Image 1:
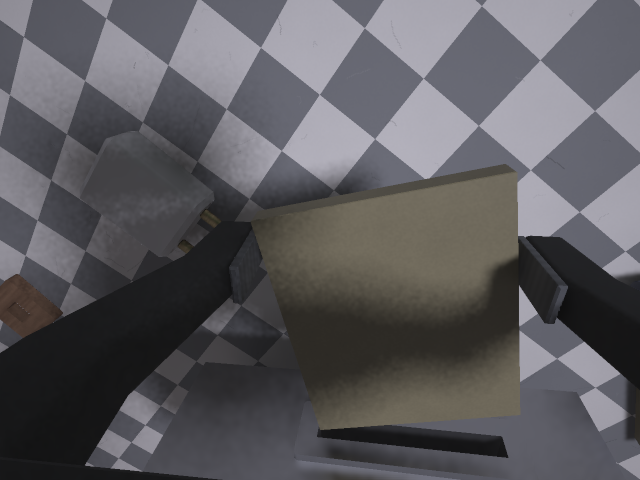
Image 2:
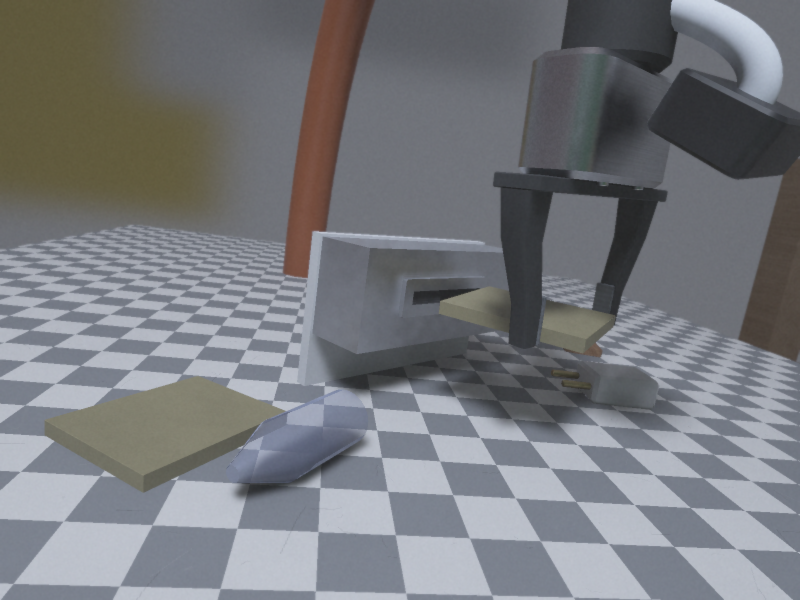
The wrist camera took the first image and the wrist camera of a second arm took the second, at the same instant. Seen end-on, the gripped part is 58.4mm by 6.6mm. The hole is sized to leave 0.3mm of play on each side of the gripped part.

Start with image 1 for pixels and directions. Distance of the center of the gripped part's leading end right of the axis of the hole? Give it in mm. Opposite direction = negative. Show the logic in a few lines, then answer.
Leading end at (414, 413), hole at (408, 436)
Gap along the axis ≈ 12.7 mm
Pushed straight in, it lands at (411, 441)
Its miss has a component of 3.7 px right
Scale that way ≈ 3.25 px/mm
Offset = 3.7 / 3.25 = 1.1 mm
Final answer: 1.1
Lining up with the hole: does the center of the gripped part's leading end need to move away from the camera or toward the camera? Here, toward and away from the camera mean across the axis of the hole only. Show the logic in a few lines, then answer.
Image 1: leading end at (414, 413), hole at (408, 436)
Image 2: leading end at (465, 298), hole at (448, 295)
Let g be the gap along the axis, d the offset away from image 1's camera, and s the offset to the right in image 1
s ≈ 1.1 mm
In image 1 it looks 6.5 mm out along the axis: 0.59 g + 0.8 d - 0.01 s = 6.5
In image 2 it looks 9.5 mm out along the axis: 0.8 g + 0.05 d - 0.59 s = 9.5
Solving: g = 12.8 mm, d = -1.3 mm
Final answer: away
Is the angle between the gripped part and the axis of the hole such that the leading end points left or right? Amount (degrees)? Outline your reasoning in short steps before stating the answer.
Leading end at (414, 413)
50 mm back along its center line: (389, 275)
If it were straight, that would be at (427, 274)
The difference has a component of 37.6 px left
At about 4.14 px/mm, that's 37.6 / 4.14 = 9.1 mm
Its tail end leans asin(9.1 / 50) = 10° that way, so its leading end points right
Final answer: 10° right
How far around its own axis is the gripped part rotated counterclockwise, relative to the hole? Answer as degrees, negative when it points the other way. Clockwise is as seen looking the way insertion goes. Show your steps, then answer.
Across its leading end, its midline runs from (321, 421) to (516, 405)
Matched to the hole, that would run from (322, 416) to (518, 410)
So it's rolled about 3° counterclockwise
Final answer: 3
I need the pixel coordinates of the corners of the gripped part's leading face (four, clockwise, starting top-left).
(322, 412), (511, 396), (520, 415), (320, 430)
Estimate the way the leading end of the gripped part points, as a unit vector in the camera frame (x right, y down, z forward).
[0.23, 0.88, 0.41]
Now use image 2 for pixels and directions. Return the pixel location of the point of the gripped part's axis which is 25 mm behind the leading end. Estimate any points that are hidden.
(508, 309)
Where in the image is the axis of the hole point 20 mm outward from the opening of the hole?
(477, 304)
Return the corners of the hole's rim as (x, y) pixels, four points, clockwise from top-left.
(414, 291), (479, 288), (477, 299), (412, 305)
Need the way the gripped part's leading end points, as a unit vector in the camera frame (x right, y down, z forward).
[-0.82, -0.22, 0.52]
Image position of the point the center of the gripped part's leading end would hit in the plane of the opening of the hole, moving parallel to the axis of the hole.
(447, 293)
